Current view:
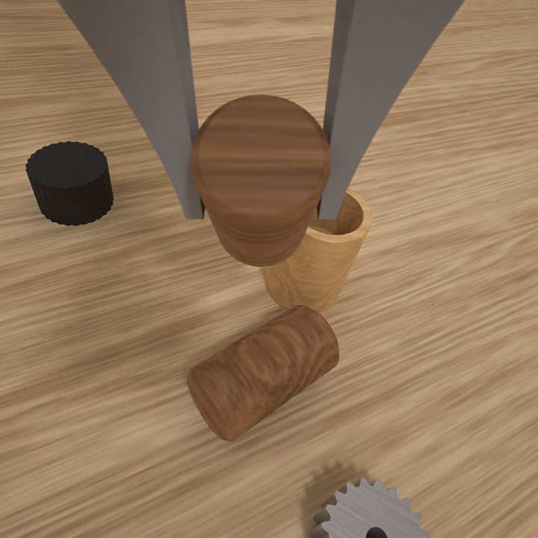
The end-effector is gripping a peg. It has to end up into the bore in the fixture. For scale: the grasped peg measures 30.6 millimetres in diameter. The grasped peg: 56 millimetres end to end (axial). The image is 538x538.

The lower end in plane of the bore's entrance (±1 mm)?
no
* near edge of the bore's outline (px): [323, 233]
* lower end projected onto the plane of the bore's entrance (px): [255, 252]
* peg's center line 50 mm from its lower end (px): [260, 166]
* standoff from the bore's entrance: 15 mm
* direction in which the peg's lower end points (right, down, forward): [0.00, 0.16, 0.99]
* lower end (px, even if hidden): [260, 224]
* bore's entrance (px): [328, 208]
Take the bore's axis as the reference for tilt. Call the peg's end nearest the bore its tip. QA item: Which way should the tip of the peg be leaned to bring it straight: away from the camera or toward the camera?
The tip should be leaned 32° toward the camera.
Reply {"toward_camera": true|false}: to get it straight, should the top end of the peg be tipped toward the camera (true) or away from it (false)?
{"toward_camera": false}
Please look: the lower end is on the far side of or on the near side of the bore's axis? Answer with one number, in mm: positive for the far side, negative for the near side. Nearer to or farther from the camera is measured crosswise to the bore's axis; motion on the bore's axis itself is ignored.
-35
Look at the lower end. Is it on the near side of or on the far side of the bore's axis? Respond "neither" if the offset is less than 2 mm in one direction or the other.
near side
